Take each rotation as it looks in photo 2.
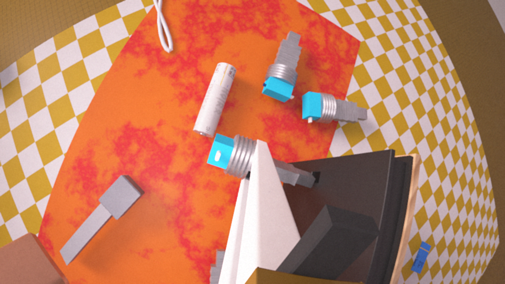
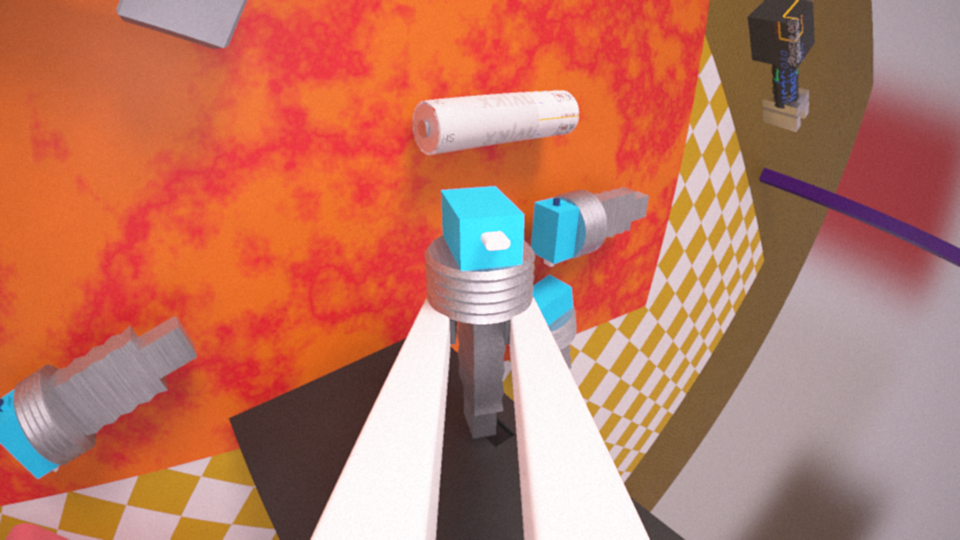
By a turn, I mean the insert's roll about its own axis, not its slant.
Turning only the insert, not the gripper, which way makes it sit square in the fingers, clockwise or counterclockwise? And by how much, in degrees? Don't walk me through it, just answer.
14 degrees clockwise
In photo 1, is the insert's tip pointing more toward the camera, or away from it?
away
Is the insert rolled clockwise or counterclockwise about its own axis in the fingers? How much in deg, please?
14 degrees counterclockwise
